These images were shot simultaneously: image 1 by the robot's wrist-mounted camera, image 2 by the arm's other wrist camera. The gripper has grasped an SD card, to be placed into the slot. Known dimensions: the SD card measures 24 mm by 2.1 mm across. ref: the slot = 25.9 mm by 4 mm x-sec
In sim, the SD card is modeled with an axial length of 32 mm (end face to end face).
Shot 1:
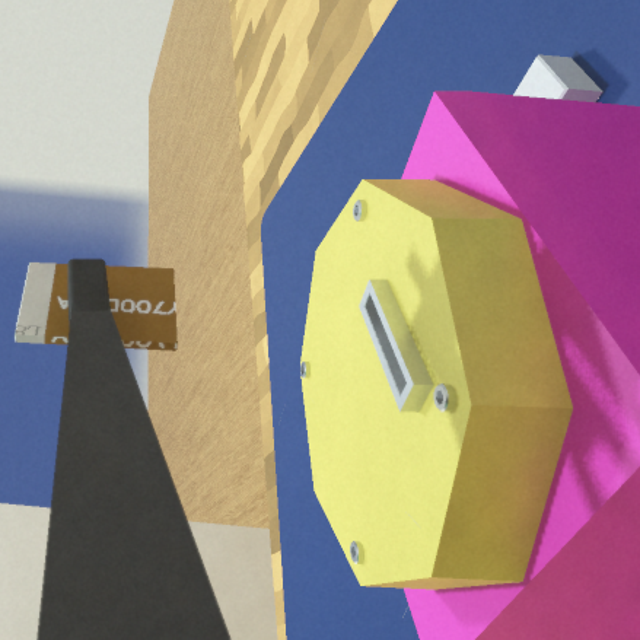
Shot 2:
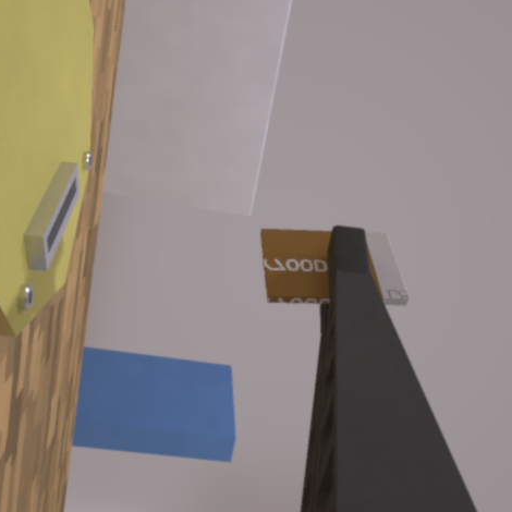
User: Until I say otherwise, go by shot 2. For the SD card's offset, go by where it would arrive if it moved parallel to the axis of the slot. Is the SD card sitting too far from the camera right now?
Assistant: Yes

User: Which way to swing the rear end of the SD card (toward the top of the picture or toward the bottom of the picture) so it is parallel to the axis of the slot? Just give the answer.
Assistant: down

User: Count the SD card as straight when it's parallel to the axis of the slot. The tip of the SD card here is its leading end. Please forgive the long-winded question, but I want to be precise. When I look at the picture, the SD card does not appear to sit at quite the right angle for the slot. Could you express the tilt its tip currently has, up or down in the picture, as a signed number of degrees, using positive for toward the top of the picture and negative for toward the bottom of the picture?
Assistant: -2.5°

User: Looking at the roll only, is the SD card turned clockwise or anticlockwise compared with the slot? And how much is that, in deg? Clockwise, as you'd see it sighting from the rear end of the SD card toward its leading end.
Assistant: 3.8 deg anticlockwise

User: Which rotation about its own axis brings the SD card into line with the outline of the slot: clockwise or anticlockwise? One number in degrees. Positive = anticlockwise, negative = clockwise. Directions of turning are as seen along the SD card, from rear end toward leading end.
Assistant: -3.8

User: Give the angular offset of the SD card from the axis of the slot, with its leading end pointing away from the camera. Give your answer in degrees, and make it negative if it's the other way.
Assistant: -2.1
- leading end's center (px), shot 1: [175, 307]
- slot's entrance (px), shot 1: [383, 341]
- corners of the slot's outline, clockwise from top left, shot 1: [369, 293], [406, 383], [399, 395], [364, 306]
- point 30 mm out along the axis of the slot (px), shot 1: [239, 338]
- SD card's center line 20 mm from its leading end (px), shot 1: [78, 302]
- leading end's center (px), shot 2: [263, 263]
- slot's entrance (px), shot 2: [63, 213]
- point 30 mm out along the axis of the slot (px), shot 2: [202, 224]
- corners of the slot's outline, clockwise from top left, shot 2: [76, 175], [77, 191], [48, 255], [47, 239]
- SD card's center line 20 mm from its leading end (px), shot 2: [347, 265]
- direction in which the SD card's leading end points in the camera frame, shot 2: [-0.99, -0.03, -0.14]
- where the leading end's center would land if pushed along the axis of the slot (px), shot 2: [66, 248]
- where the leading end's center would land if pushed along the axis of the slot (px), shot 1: [397, 312]
